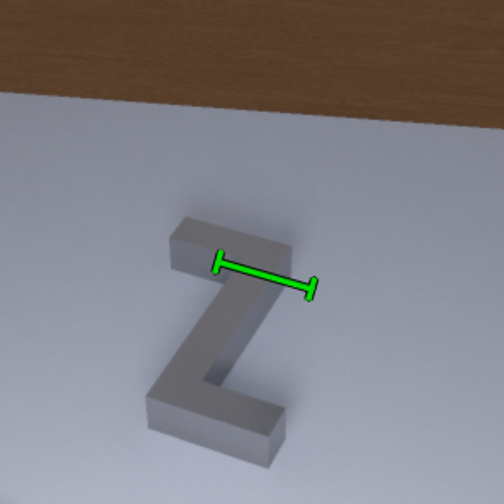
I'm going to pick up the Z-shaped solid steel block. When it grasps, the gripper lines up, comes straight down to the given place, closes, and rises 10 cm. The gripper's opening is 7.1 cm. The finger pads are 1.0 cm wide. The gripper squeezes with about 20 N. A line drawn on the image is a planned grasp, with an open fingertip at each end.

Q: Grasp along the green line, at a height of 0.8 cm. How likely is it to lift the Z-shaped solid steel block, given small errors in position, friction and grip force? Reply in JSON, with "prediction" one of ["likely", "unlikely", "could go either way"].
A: {"prediction": "unlikely"}
